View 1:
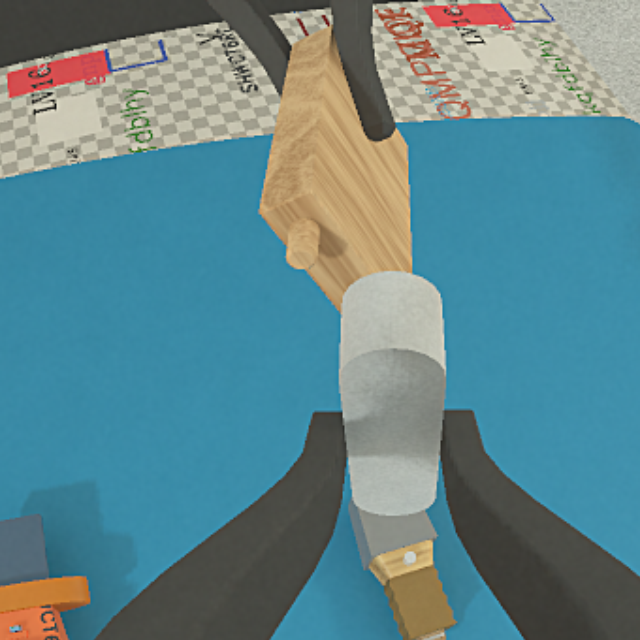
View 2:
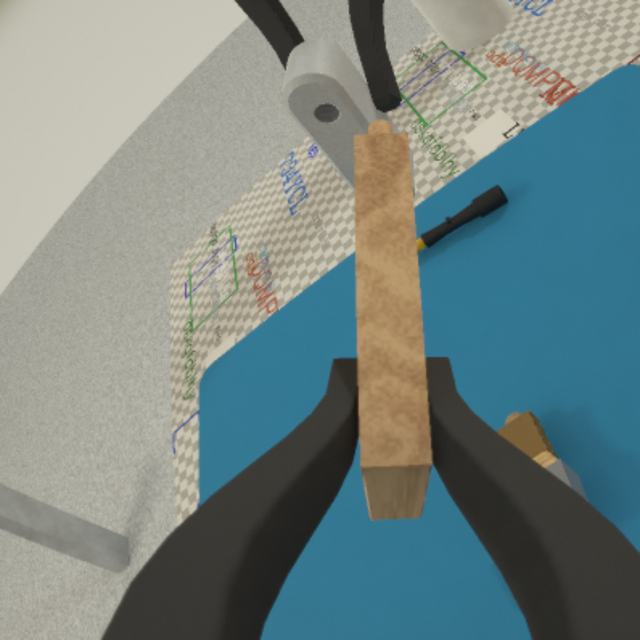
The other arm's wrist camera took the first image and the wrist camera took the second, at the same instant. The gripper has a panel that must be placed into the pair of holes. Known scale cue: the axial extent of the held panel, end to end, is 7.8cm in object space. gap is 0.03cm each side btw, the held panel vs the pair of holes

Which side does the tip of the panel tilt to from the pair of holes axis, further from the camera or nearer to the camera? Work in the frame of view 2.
Nearer
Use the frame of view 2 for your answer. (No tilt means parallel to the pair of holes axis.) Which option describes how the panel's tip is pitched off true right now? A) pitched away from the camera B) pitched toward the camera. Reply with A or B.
B
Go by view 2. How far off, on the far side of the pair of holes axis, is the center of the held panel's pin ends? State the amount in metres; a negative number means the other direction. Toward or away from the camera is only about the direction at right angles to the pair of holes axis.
-0.006
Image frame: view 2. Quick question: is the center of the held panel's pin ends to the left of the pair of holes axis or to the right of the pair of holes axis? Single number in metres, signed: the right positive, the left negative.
+0.007
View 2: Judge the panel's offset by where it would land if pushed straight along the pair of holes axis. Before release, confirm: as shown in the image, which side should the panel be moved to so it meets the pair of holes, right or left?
Left
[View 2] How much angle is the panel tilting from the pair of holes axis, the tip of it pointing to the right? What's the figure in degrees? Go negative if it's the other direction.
-2.0
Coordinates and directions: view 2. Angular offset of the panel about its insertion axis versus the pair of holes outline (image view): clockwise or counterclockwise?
clockwise
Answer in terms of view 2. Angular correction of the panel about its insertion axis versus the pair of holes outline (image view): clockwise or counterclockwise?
counterclockwise
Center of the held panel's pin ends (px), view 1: [340, 308]
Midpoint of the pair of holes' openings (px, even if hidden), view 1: [387, 365]
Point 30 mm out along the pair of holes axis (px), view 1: [386, 244]
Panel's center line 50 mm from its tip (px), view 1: [349, 154]
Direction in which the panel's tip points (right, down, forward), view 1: [0.02, 0.83, -0.55]
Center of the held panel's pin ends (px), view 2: [381, 167]
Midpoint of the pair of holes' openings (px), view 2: [354, 149]
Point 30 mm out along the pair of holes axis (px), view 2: [350, 241]
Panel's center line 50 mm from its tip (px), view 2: [389, 359]
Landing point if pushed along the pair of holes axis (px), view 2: [381, 134]
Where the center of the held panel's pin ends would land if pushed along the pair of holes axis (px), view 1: [338, 360]
